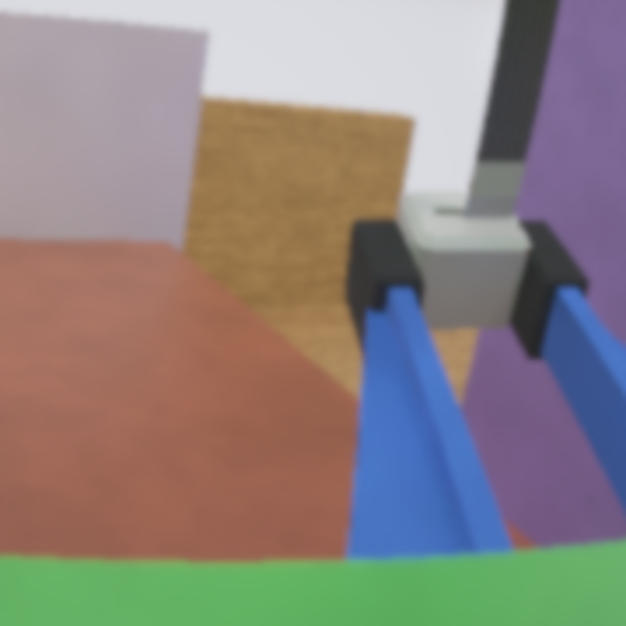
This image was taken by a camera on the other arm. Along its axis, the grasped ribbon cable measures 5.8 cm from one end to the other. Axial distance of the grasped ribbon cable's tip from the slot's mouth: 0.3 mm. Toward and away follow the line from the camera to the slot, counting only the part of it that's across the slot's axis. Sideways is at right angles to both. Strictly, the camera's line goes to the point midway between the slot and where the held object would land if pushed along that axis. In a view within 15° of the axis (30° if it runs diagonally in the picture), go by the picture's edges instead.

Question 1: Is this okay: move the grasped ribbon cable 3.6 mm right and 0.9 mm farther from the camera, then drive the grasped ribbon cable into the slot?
No. That move goes the wrong way. Tilt the grasped ribbon cable's rear end 5° farther from the camera, pivoting on its leading end. Shift the grasped ribbon cable 3.6 mm left and 0.9 mm farther from the camera. Then push it straight in.
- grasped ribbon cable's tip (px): (487, 217)
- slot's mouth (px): (464, 211)
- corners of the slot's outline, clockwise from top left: (434, 206), (491, 207), (494, 215), (437, 214)
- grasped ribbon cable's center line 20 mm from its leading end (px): (513, 101)
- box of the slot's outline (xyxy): [434, 206, 494, 215]
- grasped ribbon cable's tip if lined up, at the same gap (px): (465, 209)
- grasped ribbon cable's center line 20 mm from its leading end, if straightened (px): (511, 95)
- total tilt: 5°
